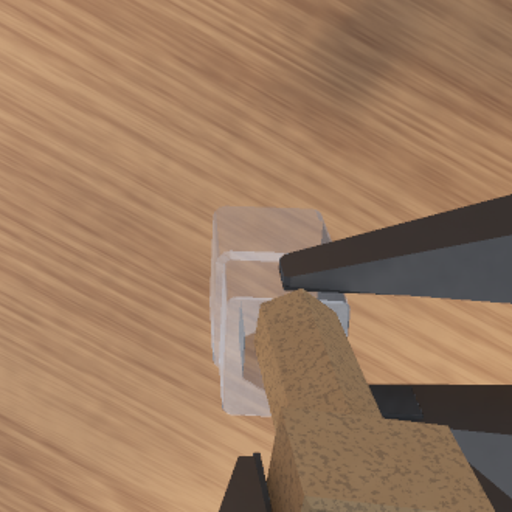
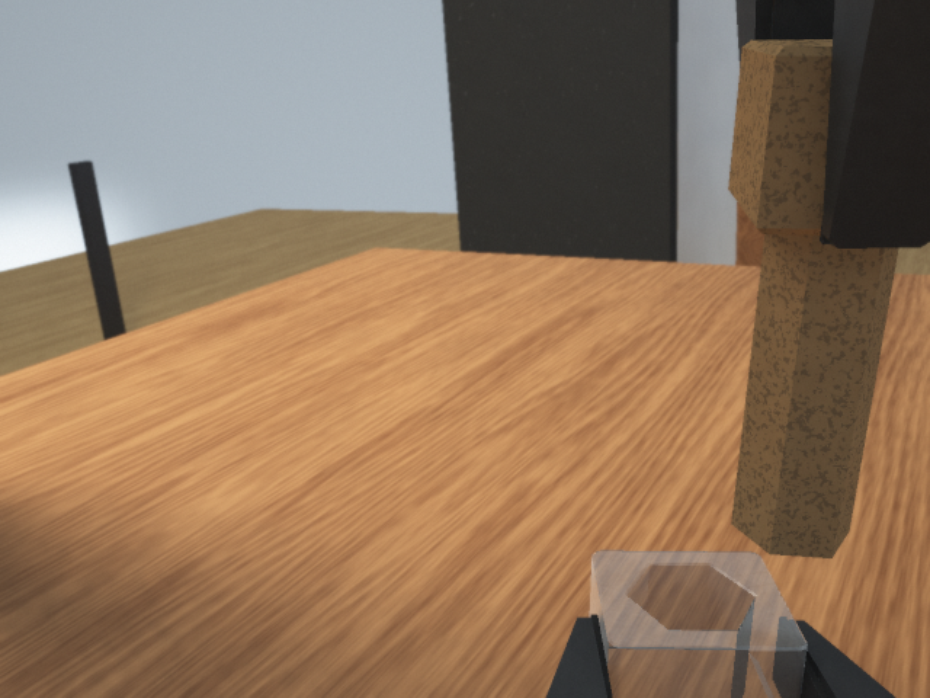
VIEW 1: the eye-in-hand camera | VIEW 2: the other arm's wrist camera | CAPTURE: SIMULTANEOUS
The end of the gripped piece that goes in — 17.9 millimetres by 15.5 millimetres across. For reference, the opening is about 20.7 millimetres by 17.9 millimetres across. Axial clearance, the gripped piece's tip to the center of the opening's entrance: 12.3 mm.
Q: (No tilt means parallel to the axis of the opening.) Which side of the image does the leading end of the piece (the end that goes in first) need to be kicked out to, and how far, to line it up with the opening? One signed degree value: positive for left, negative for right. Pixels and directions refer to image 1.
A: -3°

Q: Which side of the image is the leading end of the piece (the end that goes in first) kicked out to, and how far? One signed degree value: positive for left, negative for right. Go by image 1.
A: 3°

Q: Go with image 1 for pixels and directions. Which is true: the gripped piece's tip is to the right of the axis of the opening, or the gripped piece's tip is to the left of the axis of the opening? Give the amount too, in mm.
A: right, 3 mm

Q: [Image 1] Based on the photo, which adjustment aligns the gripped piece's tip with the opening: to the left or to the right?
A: left

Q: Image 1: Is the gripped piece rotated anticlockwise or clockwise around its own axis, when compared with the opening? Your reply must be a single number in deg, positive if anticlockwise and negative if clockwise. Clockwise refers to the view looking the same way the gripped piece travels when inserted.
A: -6

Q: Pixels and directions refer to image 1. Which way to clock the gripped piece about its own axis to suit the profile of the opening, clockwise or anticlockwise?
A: anticlockwise

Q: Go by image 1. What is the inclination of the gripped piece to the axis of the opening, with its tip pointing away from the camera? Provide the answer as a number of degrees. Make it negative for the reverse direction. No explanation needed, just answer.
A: -1

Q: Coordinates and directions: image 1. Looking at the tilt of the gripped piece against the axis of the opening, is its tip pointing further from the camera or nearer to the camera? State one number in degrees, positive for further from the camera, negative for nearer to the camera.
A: -1

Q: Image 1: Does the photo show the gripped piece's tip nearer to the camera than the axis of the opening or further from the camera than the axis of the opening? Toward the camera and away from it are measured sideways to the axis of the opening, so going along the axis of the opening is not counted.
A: nearer

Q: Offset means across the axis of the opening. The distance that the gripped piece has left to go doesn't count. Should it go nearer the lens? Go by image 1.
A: No

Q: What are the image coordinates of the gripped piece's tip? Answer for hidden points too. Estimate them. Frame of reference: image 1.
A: (294, 327)

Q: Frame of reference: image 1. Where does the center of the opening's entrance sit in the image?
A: (284, 360)

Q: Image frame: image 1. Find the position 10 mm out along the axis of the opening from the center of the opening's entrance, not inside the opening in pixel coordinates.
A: (289, 384)

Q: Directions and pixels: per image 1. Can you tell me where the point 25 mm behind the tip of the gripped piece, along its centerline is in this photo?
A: (317, 394)

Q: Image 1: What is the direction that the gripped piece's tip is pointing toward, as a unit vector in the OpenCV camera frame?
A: [0.03, -0.28, 0.96]

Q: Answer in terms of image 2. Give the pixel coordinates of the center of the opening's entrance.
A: (690, 594)

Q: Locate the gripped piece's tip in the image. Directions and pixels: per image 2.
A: (789, 527)

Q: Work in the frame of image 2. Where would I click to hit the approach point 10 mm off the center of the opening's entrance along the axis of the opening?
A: (695, 540)

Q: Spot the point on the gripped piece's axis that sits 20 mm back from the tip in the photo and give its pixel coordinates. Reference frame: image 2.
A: (806, 412)

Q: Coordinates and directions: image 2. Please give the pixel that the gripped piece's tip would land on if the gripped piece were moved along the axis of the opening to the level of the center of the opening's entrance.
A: (781, 594)

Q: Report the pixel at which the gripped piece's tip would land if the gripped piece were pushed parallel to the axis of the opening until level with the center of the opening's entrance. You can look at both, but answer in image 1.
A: (288, 300)
